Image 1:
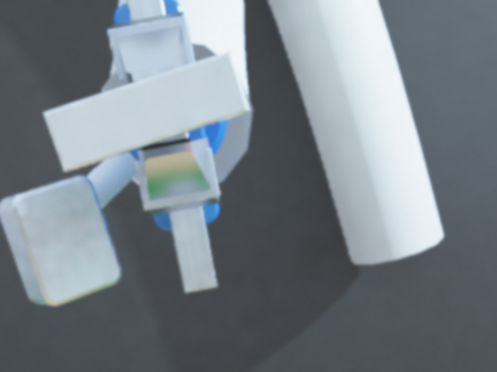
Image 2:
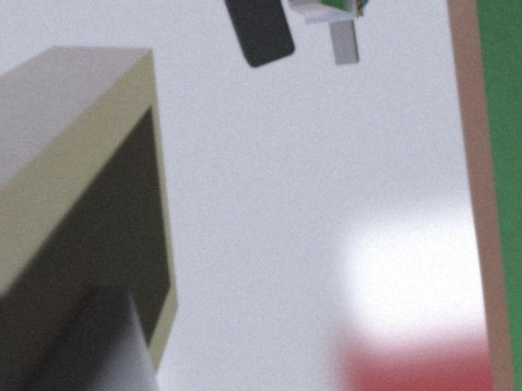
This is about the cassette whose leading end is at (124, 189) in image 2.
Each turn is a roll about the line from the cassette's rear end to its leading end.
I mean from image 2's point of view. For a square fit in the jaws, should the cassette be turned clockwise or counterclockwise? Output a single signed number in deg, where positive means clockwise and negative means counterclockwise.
-7
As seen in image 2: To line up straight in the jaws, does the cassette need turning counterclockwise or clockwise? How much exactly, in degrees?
7° counterclockwise
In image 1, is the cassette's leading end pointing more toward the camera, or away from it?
toward
